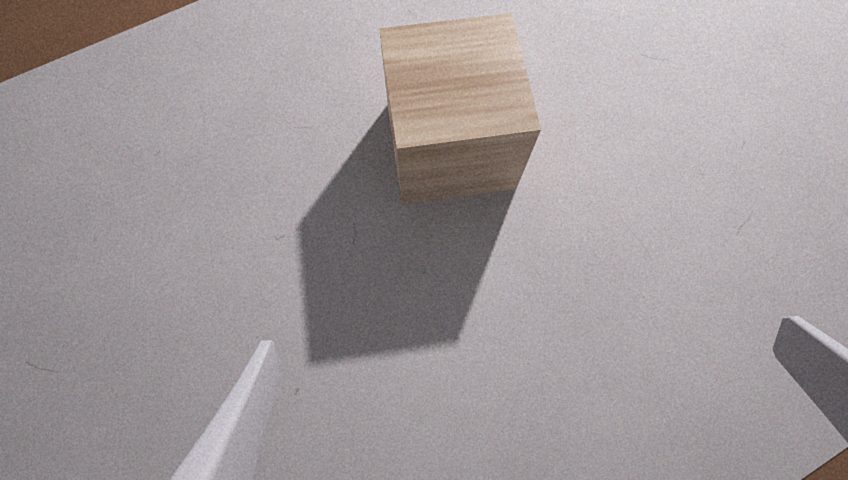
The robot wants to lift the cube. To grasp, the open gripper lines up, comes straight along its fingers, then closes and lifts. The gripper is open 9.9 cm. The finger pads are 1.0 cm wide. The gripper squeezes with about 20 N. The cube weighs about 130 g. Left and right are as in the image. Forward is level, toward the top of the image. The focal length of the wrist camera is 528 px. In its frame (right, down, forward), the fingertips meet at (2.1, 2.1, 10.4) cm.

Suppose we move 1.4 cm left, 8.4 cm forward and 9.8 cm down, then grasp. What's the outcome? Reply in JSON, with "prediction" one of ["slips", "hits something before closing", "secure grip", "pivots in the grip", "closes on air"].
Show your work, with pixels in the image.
Open fingertips: (321, 177) and (555, 168)
Their height above the table: 5.2 cm
Way in: clear.
Between the pads: nothing. They close 0.6 cm short of it.
Answer: {"prediction": "closes on air"}
